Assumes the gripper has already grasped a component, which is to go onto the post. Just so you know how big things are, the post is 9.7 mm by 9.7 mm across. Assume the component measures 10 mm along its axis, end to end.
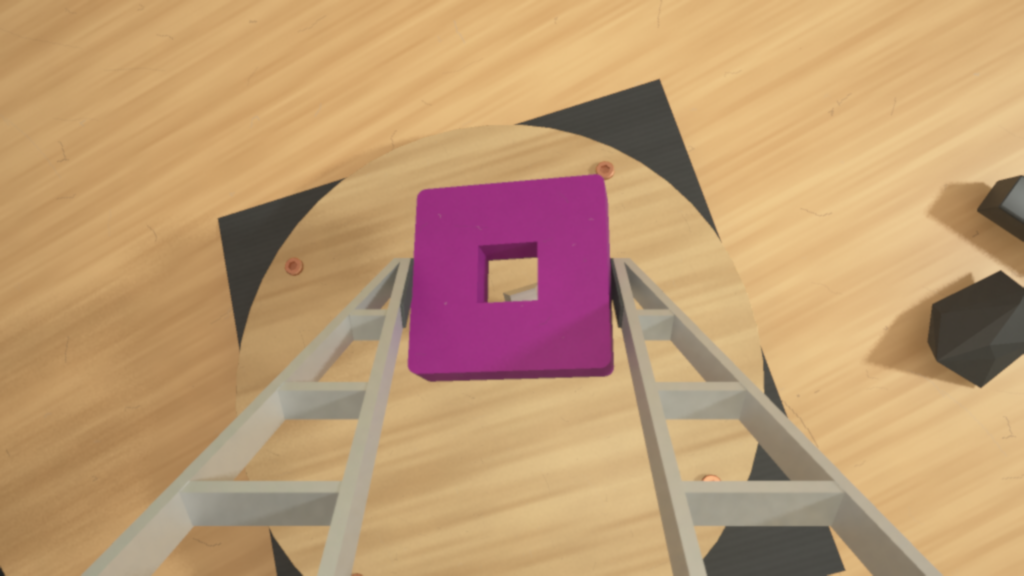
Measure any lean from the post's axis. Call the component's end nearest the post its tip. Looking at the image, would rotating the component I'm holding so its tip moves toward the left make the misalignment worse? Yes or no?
No

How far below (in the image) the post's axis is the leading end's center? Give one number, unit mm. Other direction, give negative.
-0.9

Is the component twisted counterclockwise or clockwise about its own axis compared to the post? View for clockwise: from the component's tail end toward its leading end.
Clockwise

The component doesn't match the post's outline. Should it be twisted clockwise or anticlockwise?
anticlockwise

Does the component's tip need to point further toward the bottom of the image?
No

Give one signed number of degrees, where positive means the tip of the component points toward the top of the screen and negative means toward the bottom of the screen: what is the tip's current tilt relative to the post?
-4
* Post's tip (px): (525,303)
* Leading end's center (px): (516,286)
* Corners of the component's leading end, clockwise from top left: (430,207), (607,193), (614,376), (422,382)
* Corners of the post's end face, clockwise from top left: (510,295), (534,288), (541,312), (516,319)
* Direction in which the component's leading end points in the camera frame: [0.21, 0.30, 0.93]
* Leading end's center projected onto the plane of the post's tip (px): (523,300)
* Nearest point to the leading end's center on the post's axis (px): (518,290)
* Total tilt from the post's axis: 6°
